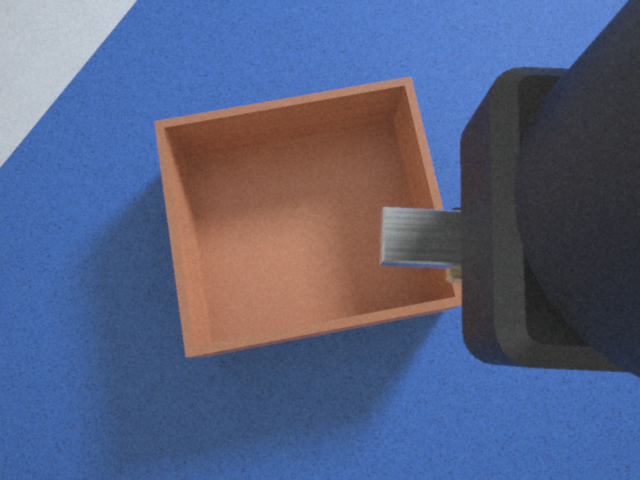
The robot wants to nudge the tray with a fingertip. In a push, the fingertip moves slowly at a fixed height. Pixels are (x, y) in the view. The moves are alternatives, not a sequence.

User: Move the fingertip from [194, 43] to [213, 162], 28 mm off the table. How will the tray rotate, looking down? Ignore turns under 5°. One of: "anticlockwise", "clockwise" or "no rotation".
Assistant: anticlockwise

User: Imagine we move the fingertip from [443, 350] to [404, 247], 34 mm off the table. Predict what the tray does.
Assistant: It slides, and turns counterclockwise by about 15° (seen from above).

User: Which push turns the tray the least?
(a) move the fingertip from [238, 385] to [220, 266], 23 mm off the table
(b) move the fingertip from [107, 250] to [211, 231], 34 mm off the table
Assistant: (b)

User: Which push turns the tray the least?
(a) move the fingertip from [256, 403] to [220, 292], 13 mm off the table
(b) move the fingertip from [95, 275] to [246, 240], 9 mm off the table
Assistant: (b)
